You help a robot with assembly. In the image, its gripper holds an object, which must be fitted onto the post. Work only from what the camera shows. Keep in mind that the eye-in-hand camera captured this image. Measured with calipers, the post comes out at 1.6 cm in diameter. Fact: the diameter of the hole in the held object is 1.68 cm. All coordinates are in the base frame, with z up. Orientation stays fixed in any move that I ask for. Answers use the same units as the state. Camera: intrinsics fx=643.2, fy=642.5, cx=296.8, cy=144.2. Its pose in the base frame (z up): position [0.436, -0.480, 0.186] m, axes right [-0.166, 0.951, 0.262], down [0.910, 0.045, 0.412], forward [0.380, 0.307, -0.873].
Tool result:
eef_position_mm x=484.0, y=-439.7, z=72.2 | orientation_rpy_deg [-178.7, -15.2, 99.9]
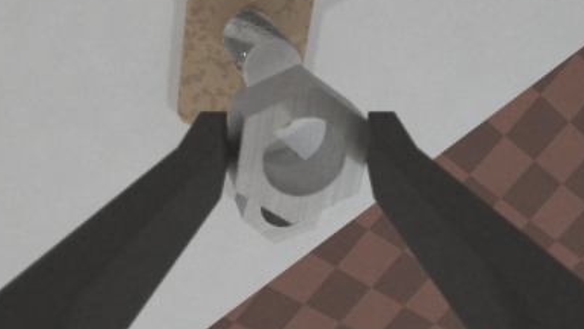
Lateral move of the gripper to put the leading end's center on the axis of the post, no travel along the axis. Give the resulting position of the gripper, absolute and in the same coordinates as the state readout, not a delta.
x=479.8, y=-436.2, z=72.2
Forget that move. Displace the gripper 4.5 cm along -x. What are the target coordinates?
x=439.0, y=-439.7, z=72.2
